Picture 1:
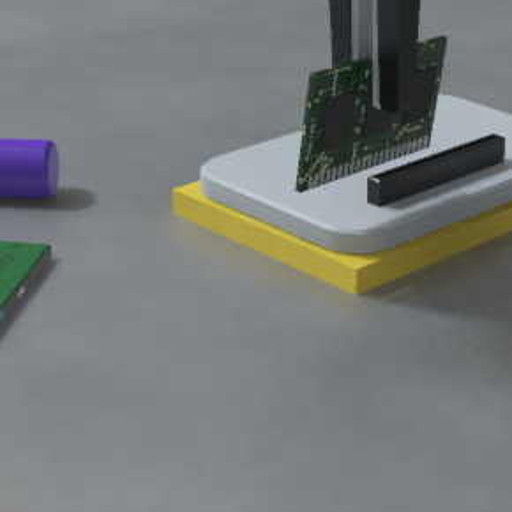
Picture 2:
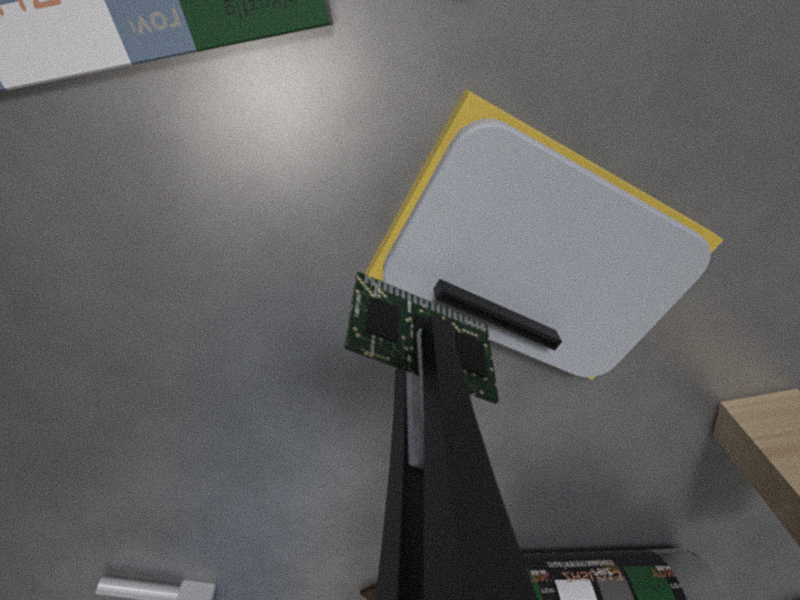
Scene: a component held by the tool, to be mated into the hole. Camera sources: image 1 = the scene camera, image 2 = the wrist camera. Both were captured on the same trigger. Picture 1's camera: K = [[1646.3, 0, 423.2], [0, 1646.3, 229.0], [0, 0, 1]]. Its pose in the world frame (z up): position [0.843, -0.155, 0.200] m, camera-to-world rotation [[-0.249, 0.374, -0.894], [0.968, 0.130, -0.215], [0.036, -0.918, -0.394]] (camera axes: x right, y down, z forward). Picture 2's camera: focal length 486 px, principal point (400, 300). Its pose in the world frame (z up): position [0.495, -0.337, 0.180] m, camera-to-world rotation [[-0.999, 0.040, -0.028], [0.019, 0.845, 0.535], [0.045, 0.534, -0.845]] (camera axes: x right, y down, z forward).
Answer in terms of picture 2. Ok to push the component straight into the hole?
Not yet. Tilt the component's rear end 6° right and 6° toward the camera, pivoting on its leading end. Shift the component 21.6 mm right and 19.0 mm away from the camera. Then push it straight in.
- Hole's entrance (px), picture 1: (439, 155)
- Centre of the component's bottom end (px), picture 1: (364, 168)
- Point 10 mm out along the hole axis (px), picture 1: (440, 119)
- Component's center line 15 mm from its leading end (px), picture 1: (372, 113)
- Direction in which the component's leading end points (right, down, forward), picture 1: [-0.15, 0.86, 0.49]
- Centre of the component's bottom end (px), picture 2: (424, 300)
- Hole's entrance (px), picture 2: (501, 322)
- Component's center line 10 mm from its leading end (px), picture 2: (424, 322)
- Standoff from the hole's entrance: 4.4 mm
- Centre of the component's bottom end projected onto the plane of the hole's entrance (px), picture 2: (422, 293)
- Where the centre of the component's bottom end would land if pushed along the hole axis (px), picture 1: (364, 185)
